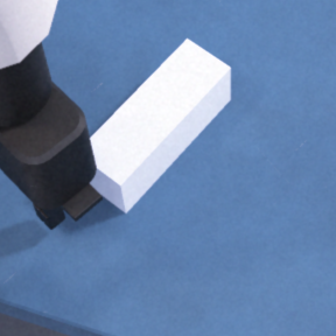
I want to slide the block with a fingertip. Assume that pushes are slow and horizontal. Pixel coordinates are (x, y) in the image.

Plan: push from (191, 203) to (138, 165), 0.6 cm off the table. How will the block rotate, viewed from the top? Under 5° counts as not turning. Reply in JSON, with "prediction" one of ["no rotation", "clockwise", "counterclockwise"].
{"prediction": "clockwise"}
